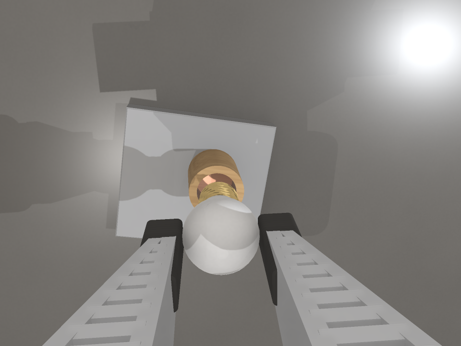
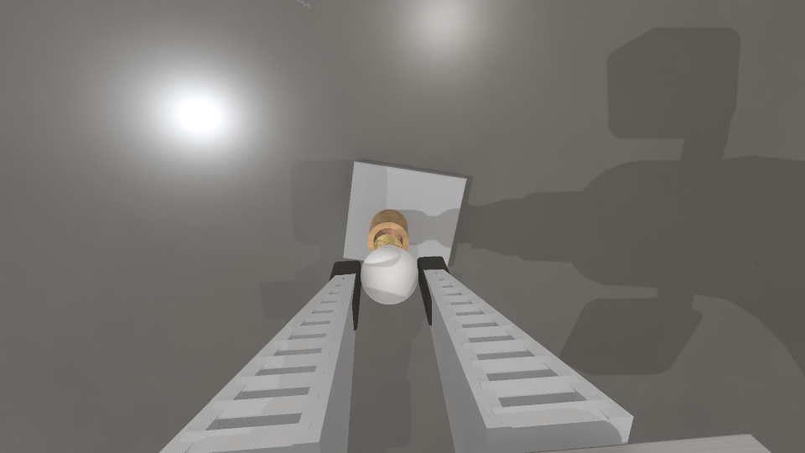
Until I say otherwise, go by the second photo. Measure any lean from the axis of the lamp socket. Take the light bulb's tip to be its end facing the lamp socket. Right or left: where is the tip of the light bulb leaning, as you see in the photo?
left
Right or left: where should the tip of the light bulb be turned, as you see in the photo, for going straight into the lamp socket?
right
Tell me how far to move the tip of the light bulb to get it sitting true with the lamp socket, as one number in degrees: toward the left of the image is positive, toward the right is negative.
-2.8°
